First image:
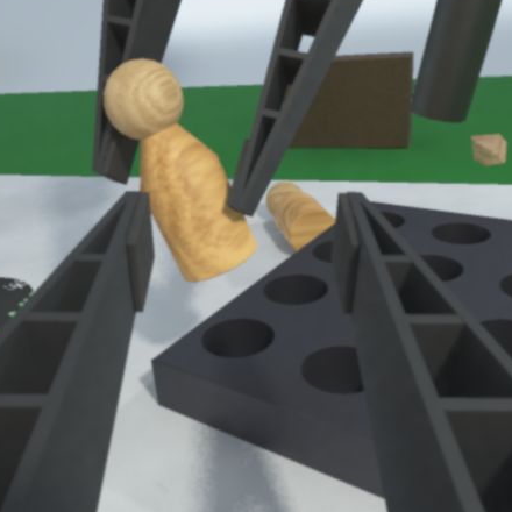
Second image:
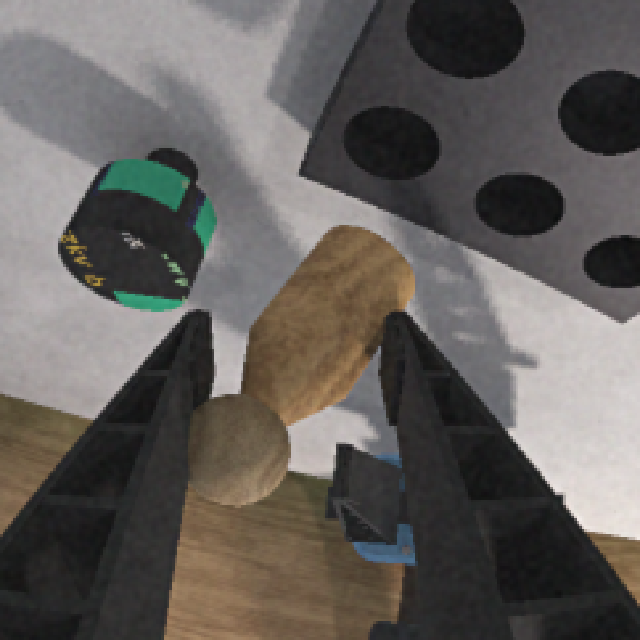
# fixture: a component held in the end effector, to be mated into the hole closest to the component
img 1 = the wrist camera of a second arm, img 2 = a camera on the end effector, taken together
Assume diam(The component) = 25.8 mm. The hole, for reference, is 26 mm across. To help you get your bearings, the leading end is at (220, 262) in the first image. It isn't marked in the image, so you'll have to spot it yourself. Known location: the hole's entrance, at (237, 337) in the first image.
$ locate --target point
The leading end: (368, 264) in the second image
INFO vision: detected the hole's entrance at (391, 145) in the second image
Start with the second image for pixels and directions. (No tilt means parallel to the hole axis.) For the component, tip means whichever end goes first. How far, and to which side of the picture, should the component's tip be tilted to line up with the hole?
19.8° to the left
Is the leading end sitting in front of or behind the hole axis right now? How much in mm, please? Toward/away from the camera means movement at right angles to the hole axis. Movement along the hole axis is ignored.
Behind, 9 mm
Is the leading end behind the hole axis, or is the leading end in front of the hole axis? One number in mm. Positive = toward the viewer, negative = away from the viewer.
-9
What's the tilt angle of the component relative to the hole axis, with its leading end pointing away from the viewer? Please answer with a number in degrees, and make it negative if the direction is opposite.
-0.8
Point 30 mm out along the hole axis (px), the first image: (230, 260)
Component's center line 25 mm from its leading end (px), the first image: (187, 191)
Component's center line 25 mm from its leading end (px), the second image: (313, 341)
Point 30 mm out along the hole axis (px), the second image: (374, 229)
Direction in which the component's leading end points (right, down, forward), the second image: [0.55, -0.75, 0.35]
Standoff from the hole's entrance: 34 mm
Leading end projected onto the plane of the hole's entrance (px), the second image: (388, 169)
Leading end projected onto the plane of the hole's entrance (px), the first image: (230, 351)
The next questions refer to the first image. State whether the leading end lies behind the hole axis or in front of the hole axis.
In front
